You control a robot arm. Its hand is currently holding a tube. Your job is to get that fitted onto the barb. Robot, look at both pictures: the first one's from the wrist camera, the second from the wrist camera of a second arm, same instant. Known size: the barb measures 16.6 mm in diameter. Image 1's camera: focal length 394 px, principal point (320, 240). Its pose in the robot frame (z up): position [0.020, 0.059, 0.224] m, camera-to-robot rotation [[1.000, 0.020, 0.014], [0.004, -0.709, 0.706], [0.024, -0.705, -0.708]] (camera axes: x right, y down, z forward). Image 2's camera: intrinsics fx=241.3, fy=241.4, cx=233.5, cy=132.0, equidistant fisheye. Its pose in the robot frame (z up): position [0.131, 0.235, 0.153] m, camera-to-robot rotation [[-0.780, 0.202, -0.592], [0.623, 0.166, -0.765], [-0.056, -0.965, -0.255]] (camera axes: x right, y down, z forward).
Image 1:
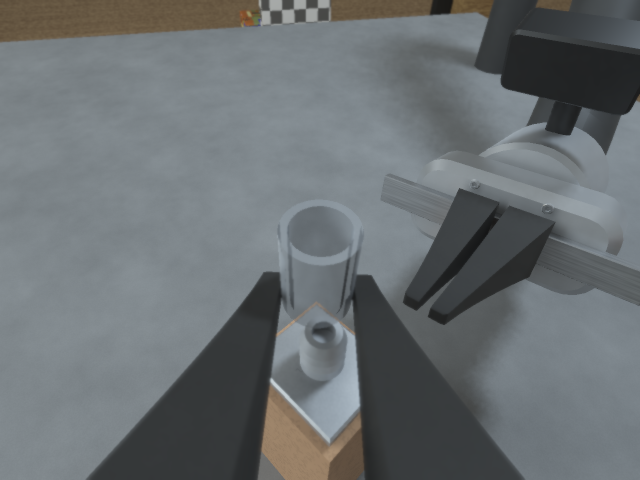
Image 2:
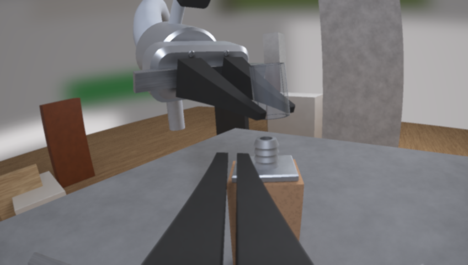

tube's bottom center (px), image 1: (316, 297)
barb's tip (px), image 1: (323, 331)
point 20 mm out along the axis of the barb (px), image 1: (325, 295)
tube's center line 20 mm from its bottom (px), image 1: (319, 259)
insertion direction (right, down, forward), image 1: [-0.02, 0.71, 0.71]
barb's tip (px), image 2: (266, 138)
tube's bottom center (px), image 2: (272, 116)
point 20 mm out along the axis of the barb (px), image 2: (265, 107)
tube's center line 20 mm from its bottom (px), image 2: (269, 84)
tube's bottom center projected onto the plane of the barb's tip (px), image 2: (273, 138)
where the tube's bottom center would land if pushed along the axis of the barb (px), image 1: (316, 322)
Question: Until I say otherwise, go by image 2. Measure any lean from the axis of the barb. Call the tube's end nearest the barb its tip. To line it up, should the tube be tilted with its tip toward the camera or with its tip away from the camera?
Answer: Tilt it 3° with its tip away from the camera.
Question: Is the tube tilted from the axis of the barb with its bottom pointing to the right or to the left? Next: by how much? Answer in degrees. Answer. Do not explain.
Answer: 4° right
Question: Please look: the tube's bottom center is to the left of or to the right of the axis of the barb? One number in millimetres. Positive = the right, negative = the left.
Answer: 5
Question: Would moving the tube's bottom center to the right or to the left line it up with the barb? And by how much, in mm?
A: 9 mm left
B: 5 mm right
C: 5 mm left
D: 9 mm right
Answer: C
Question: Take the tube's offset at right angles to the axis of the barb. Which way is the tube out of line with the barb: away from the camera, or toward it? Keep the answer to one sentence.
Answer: It is out of line toward the camera.
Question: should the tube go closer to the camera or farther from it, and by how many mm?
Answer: farther from the camera, 1 mm
